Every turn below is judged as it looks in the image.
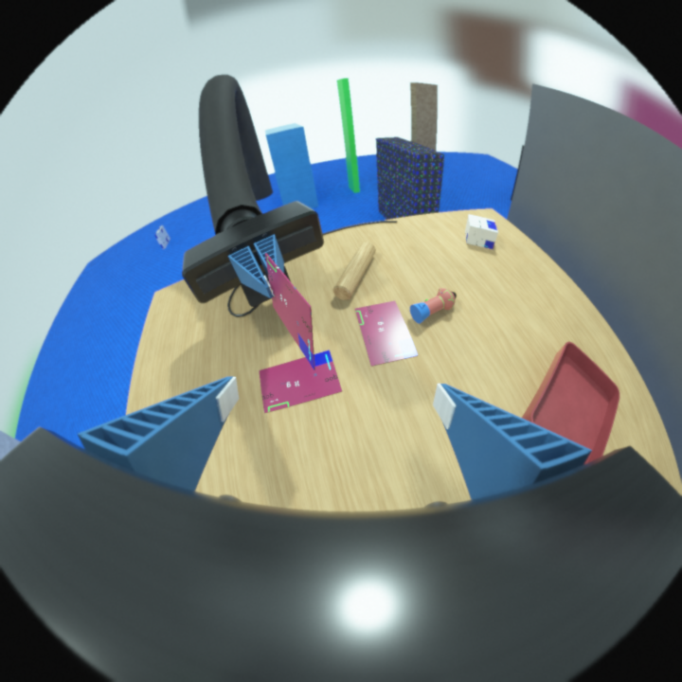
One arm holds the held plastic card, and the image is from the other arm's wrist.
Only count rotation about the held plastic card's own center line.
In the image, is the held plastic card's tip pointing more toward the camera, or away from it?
toward
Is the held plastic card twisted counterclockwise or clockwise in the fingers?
clockwise
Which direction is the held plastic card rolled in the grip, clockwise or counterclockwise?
clockwise
